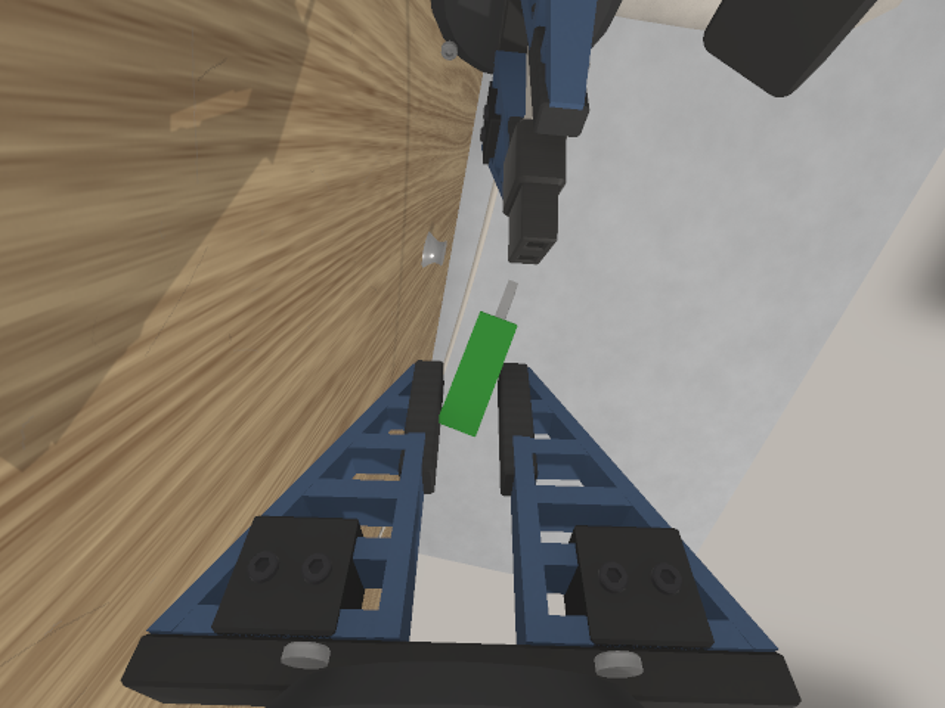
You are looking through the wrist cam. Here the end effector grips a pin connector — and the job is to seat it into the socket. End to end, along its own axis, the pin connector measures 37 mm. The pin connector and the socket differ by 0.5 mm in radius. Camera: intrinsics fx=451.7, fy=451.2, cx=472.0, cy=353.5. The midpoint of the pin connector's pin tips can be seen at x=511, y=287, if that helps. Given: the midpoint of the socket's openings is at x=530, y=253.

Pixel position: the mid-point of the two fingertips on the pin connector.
x=471, y=374

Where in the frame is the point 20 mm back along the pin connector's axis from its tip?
x=482, y=363

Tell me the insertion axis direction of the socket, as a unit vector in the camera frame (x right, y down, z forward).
[0.03, -0.99, 0.11]

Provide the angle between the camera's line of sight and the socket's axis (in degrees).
70.9

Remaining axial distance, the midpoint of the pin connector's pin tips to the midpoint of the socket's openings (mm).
2.8 mm

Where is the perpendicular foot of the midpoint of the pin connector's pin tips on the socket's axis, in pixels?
x=530, y=266

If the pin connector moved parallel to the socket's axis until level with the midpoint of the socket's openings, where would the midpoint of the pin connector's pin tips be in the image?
x=512, y=276

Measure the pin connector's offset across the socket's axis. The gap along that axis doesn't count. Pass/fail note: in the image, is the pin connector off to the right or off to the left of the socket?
Off to the left

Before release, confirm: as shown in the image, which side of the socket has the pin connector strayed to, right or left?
Left

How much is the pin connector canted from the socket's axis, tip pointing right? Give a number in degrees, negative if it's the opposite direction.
+19.0

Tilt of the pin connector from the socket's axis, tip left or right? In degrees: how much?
19.0° right

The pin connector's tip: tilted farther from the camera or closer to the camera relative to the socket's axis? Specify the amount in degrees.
3.7° farther

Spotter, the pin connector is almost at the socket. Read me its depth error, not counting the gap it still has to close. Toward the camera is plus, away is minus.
-17.1 mm

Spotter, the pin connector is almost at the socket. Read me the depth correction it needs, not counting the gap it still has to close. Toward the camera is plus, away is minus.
+17.1 mm
